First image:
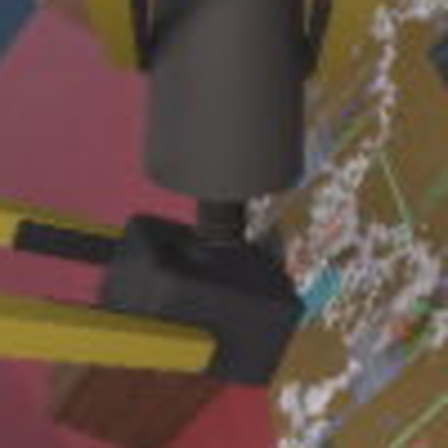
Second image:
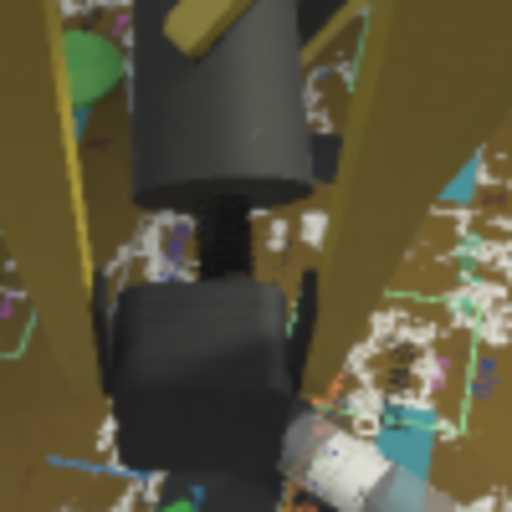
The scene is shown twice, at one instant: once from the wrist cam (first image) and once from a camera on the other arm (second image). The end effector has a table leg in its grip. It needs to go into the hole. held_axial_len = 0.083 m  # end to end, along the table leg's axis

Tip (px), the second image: (226, 284)
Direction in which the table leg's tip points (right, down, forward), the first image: [-0.04, 0.95, 0.32]
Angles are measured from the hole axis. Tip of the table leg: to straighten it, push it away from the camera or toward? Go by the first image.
Toward
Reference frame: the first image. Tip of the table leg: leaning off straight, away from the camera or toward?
Away
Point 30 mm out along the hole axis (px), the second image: (213, 150)
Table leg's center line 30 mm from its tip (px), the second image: (217, 98)
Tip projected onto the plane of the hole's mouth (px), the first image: (207, 265)
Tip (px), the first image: (220, 236)
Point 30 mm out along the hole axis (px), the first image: (254, 116)
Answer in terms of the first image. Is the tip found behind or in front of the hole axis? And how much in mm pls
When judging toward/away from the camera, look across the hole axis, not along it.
In front, 0.3 mm
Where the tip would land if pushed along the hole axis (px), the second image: (227, 319)
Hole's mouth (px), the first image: (190, 256)
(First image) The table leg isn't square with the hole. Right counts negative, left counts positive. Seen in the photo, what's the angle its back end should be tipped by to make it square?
-21°
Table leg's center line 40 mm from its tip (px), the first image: (227, 31)
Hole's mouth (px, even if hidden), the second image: (215, 309)
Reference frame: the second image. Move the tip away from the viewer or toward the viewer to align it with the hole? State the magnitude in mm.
Toward, 3.2 mm
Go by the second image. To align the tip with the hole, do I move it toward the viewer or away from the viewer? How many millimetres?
Toward, 3.2 mm
